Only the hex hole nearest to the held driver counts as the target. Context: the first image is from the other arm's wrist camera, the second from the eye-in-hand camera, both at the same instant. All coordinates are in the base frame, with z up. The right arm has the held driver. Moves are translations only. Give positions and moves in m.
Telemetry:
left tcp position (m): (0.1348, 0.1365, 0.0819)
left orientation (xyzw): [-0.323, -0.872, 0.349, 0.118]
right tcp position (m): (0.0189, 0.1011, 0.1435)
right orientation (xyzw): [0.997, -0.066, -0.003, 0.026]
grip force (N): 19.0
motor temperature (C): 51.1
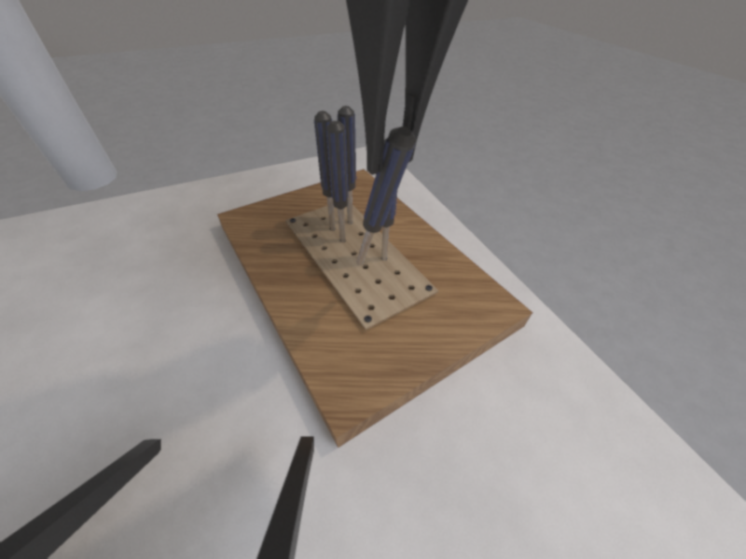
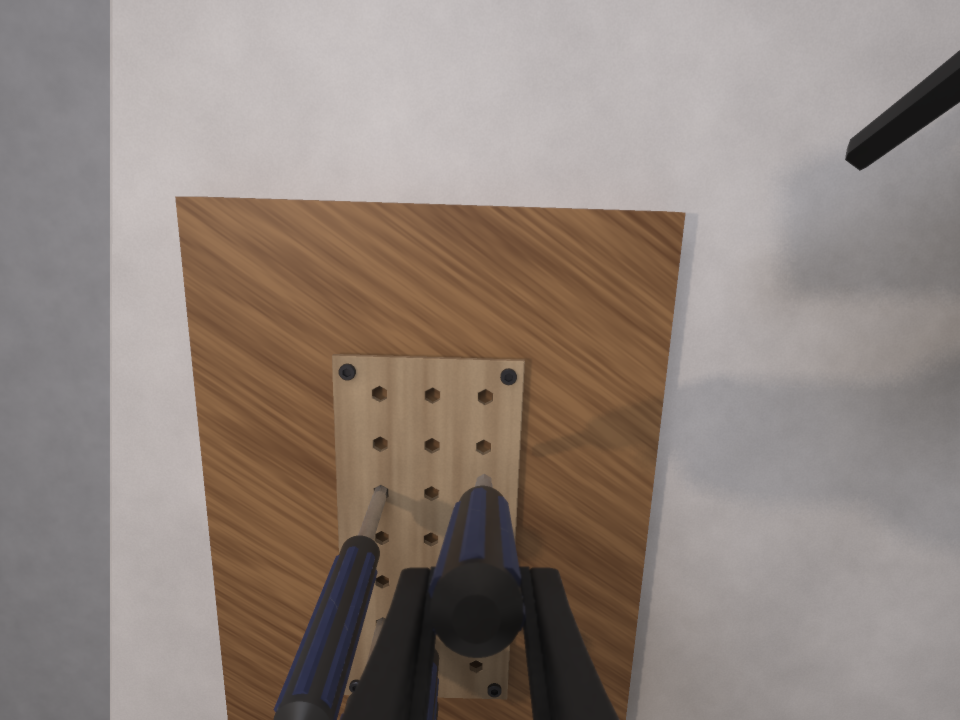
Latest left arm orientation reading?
[-0.323, -0.872, 0.349, 0.118]

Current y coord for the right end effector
0.1011
